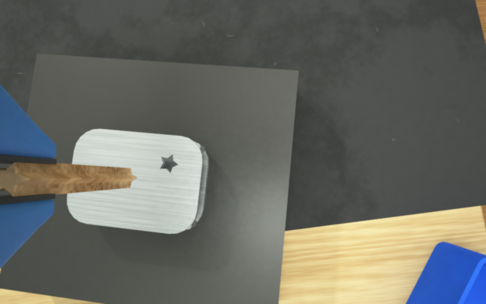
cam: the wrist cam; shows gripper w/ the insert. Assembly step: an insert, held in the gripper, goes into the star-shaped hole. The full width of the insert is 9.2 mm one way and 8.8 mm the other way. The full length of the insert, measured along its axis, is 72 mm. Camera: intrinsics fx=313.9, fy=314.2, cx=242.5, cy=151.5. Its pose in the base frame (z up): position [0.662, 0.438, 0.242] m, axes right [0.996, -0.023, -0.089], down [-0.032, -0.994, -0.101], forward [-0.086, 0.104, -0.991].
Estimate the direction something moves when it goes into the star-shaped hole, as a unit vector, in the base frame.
[0.00, 0.00, -1.00]

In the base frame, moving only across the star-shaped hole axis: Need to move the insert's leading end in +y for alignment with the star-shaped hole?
Yes

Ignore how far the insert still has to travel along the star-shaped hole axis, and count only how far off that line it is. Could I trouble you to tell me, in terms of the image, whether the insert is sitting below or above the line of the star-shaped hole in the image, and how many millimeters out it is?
Below, 10.0 mm

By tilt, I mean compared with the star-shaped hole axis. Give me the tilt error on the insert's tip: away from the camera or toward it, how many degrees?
Away from the camera, 3°

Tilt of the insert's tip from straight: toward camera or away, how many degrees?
Away, 3°

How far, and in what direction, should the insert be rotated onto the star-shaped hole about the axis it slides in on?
6 degrees clockwise

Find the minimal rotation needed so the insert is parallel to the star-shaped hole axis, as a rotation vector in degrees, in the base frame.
[-1, -3, 0]

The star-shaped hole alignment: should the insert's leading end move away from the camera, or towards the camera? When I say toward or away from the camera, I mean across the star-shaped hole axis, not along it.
Towards

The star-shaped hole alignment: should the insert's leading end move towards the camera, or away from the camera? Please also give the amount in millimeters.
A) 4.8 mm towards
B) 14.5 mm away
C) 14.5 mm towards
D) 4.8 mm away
A
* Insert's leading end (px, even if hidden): [127, 177]
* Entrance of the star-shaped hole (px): [168, 163]
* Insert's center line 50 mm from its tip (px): [63, 178]
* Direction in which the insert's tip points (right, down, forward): [0.04, 0.08, 1.00]
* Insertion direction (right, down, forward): [0.09, 0.10, 0.99]
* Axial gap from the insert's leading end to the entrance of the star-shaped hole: 40.5 mm
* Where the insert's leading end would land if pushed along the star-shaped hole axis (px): [158, 179]
